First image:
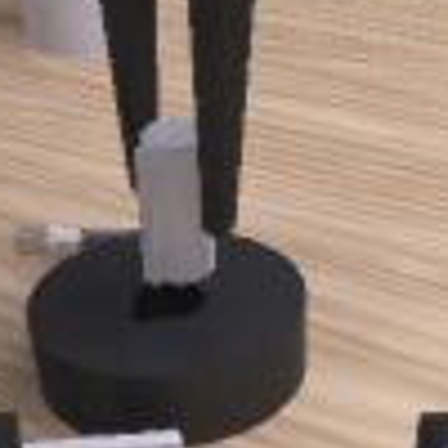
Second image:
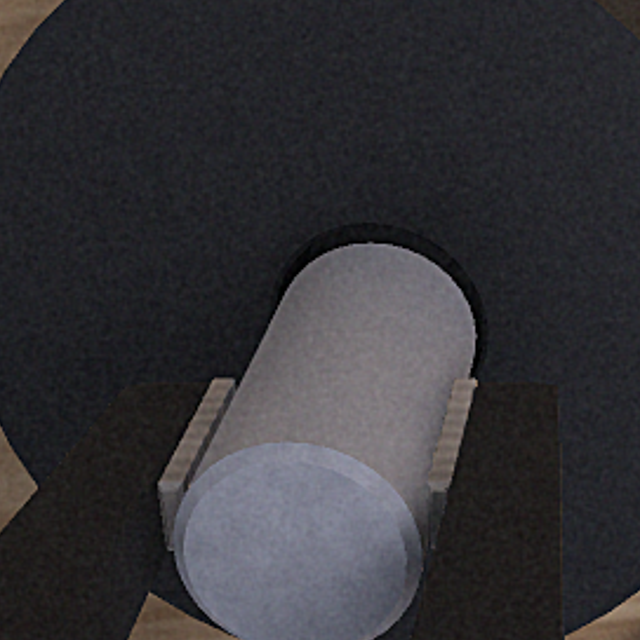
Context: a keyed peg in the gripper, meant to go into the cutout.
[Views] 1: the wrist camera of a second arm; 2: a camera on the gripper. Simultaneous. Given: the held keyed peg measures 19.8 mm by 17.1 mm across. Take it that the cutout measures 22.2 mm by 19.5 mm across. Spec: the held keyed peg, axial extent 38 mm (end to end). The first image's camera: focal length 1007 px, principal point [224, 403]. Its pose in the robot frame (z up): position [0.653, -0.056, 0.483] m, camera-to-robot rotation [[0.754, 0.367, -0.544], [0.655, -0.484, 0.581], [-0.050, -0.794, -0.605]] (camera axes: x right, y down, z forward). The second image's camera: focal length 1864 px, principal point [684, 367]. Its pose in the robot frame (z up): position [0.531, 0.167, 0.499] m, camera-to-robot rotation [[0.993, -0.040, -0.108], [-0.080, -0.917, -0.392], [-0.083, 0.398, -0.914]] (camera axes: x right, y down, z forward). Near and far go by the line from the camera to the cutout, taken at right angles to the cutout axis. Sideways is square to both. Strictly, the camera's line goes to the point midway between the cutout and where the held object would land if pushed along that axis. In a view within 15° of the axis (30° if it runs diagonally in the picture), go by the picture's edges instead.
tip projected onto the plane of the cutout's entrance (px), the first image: [184, 296]
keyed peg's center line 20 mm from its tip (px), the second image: [340, 435]
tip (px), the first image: [182, 267]
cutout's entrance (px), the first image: [169, 298]
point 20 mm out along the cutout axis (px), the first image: [163, 231]
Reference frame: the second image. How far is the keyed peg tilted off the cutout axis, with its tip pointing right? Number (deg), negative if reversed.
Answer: -5
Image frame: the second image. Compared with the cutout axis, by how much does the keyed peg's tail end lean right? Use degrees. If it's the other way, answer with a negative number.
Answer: 5
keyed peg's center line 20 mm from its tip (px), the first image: [179, 200]
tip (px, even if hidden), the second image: [378, 330]
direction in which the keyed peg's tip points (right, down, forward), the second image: [0.00, -0.43, 0.90]
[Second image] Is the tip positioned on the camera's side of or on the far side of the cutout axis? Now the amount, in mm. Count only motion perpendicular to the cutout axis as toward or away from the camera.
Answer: 4.1 mm to the camera's side
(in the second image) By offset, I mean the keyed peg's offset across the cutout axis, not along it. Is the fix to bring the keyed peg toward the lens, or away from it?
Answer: Away from the lens, 4.1 mm.
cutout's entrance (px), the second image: [378, 327]
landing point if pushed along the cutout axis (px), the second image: [401, 294]
